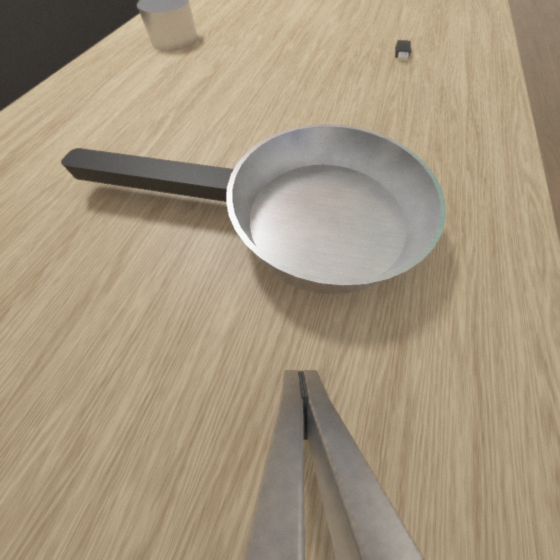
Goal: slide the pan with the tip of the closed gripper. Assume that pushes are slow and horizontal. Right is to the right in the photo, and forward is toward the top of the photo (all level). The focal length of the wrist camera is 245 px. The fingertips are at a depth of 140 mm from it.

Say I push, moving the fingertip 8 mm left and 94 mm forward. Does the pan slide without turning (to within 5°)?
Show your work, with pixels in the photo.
The push goes from (300, 388) to (285, 250).
In the photo, it goes mostly up.
The center of mass is at (313, 209).
The push's line passes left of the center of mass.
Pushing up, left of the center of mass, turns it clockwise.
Answer: No

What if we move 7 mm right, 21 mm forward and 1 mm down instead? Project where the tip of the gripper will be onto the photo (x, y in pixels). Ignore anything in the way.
(310, 351)

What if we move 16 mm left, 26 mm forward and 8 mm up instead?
(273, 340)
